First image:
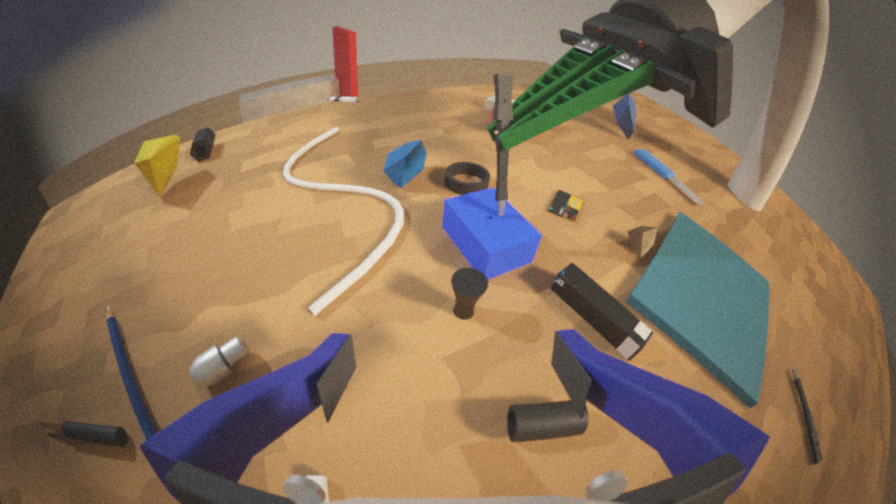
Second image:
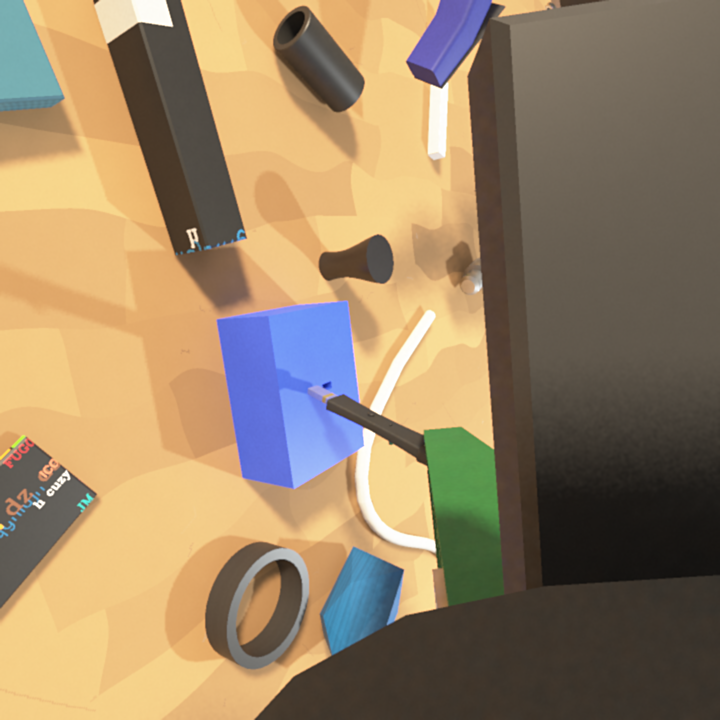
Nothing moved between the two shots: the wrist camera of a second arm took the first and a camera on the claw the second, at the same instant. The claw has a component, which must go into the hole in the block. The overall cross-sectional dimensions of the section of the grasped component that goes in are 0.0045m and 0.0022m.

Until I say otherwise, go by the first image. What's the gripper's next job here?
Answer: Tilt the component's tail end 10° to the right and 17° toward the viewer, pivoting on its tip. Move the component 6.8 mm to the left and 4.7 mm toward the viewer. Then push it straight in.
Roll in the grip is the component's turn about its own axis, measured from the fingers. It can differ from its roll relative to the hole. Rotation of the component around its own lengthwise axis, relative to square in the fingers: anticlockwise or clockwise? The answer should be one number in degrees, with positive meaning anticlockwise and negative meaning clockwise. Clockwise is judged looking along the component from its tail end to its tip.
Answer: -1
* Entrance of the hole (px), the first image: (488, 217)
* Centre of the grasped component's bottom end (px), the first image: (500, 215)
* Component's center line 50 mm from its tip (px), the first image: (503, 135)
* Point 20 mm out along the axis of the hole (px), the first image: (494, 191)
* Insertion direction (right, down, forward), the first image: [-0.08, 0.70, 0.71]
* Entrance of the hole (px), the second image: (327, 386)
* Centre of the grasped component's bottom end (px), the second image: (312, 389)
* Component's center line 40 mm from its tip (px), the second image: (414, 442)
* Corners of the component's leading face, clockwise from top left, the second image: (307, 388), (317, 384), (316, 391), (306, 394)
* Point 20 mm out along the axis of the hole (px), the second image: (376, 388)
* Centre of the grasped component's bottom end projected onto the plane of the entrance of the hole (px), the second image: (310, 389)
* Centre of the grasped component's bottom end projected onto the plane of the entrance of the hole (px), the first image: (500, 215)
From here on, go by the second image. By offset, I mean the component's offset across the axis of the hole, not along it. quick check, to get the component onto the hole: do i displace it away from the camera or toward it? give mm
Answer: away from the camera, 8.2 mm
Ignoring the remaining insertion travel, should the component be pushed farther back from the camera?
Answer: Yes.
